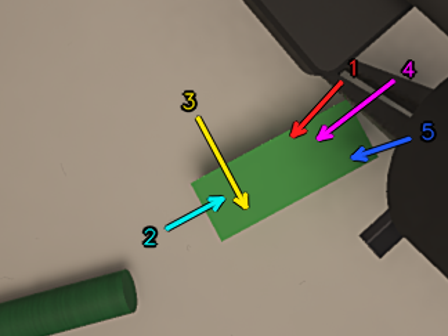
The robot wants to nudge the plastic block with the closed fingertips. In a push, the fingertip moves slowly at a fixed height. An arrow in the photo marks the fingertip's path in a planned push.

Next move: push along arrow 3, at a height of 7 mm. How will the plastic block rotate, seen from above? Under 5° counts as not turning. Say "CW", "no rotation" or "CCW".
CCW
